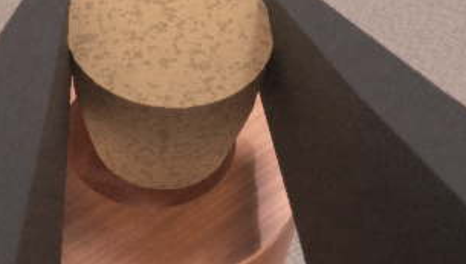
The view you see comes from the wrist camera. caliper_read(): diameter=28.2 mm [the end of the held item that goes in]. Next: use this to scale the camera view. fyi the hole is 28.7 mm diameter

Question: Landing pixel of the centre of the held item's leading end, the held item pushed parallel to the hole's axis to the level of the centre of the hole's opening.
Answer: (160, 130)
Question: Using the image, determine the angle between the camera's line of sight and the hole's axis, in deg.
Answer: 36 deg
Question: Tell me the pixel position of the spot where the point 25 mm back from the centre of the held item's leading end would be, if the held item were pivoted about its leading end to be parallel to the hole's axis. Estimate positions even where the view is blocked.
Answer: (170, 25)
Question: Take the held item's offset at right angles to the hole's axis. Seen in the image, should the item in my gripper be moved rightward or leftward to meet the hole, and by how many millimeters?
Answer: Leftward, 1.9 mm
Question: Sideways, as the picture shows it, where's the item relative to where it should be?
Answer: Too far right
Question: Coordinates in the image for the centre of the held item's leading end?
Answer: (160, 129)
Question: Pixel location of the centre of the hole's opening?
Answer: (148, 133)
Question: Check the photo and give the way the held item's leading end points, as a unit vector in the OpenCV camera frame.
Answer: [0.00, 0.70, 0.72]
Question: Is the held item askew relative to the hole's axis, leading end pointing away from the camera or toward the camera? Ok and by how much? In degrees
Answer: 0 deg
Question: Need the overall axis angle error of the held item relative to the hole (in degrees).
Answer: 1 deg
